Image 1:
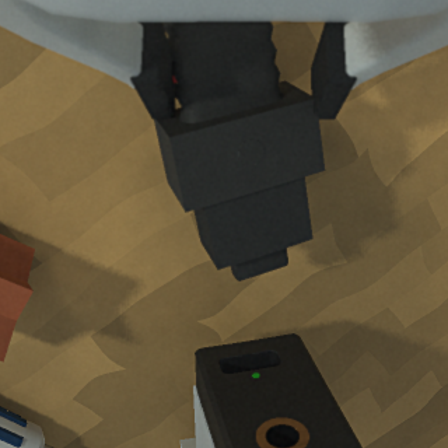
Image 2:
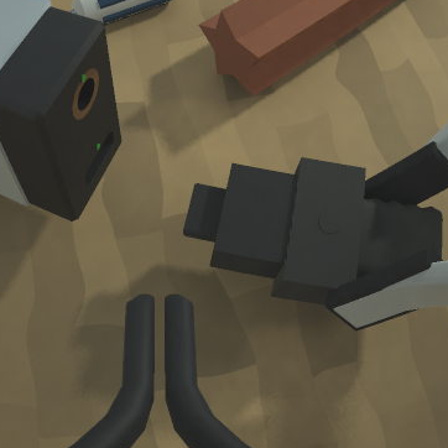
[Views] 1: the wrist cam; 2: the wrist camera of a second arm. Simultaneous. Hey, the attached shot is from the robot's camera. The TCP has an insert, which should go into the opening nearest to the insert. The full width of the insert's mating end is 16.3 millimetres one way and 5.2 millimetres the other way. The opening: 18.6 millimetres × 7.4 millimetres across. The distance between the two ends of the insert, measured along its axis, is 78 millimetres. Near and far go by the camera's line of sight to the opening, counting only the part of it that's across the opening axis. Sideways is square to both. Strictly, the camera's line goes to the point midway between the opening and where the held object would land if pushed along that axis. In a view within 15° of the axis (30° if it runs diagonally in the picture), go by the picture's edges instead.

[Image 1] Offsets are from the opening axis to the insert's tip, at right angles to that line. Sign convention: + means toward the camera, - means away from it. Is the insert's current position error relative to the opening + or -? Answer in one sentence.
The error is -.
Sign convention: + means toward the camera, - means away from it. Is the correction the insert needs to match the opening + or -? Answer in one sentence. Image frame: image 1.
The correction is +.
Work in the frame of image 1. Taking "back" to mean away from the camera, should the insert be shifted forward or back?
forward
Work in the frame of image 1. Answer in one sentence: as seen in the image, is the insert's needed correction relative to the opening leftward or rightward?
Its needed correction is leftward.
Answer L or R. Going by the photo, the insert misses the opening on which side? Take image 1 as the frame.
R
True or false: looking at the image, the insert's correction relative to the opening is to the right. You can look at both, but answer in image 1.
False
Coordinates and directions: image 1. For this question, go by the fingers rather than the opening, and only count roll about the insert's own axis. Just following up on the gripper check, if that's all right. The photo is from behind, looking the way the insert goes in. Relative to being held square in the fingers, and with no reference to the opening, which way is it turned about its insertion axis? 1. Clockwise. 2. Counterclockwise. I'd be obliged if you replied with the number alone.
2
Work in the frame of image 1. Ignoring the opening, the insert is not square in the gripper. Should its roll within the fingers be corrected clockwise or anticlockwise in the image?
Clockwise
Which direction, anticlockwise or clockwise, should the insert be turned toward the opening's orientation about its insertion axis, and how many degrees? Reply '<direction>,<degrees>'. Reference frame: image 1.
clockwise,4
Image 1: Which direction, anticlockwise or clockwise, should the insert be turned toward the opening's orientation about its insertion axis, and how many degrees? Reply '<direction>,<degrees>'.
clockwise,4
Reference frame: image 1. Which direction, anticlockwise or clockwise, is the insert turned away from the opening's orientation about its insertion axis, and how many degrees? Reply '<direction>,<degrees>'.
anticlockwise,4
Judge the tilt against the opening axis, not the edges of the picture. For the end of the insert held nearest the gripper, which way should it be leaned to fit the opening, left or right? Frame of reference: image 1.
right
